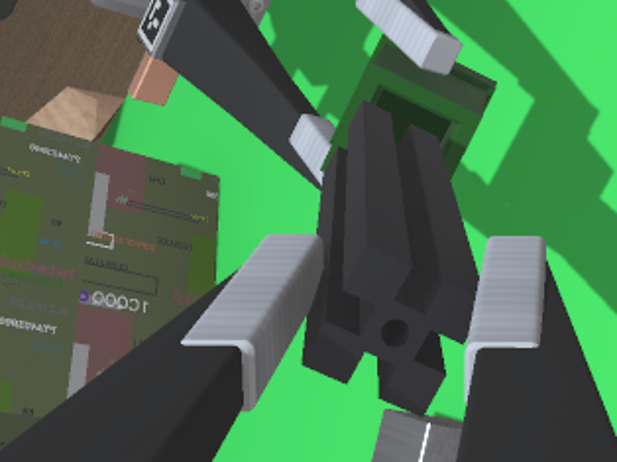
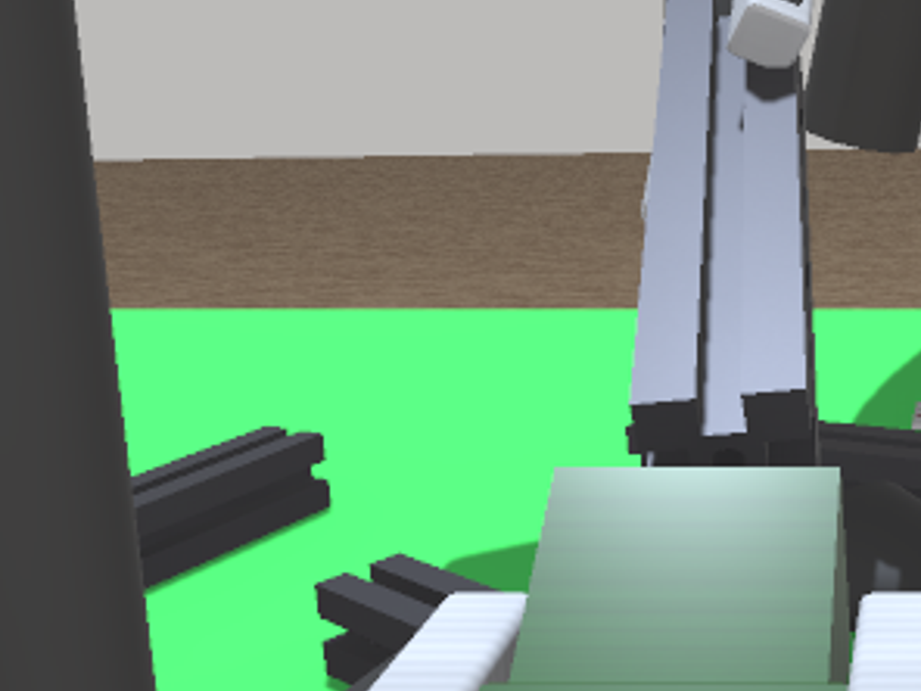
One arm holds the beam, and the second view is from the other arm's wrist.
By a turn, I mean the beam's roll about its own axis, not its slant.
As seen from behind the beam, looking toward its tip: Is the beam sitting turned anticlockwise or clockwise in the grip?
clockwise

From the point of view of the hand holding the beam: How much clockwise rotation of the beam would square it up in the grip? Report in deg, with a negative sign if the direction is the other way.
-29.0
